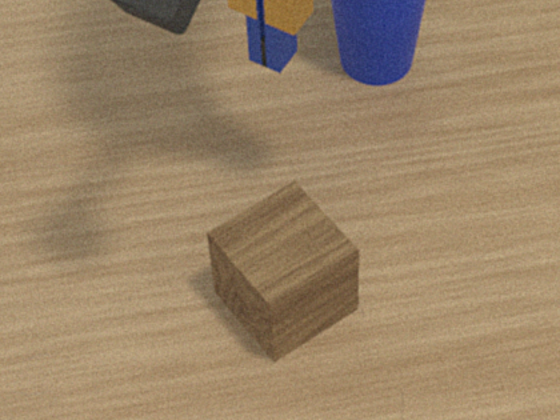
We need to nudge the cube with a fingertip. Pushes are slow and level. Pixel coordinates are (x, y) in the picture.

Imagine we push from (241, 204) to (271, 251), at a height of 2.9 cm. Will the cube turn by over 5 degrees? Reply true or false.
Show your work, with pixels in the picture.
In the picture, it goes mostly down.
The center of mass is at (284, 272).
The push's line passes through the center of mass.
Pushing down, through the center of mass, slides it with almost no turn.
Answer: false
